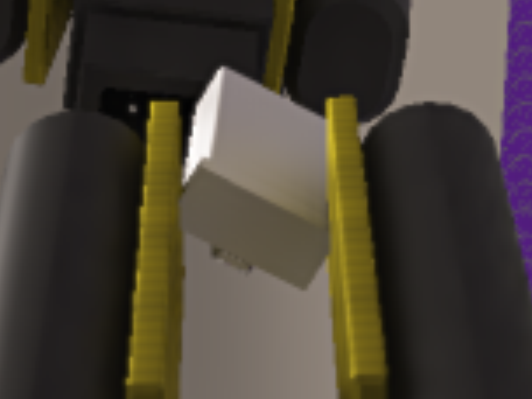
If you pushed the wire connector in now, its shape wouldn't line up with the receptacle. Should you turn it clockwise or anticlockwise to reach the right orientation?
Turn it anticlockwise.

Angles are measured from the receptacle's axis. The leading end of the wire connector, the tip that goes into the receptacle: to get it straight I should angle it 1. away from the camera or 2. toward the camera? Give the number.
2

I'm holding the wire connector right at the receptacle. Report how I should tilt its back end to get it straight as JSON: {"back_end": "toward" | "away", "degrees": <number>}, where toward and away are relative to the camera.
{"back_end": "away", "degrees": 6.6}

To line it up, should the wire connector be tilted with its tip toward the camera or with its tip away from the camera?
Tilt it 6.6° with its tip toward the camera.

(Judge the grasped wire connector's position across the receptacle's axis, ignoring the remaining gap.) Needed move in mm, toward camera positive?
-1.8 mm

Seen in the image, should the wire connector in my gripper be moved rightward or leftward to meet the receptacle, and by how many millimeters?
Leftward, 9.5 mm

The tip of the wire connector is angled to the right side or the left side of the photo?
It is angled to the right side.

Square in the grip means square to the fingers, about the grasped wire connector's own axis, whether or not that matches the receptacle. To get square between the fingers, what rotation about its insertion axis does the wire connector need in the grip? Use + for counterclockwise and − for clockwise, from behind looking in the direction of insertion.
30.4°

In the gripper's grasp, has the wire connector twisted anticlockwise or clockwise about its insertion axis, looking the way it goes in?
Clockwise
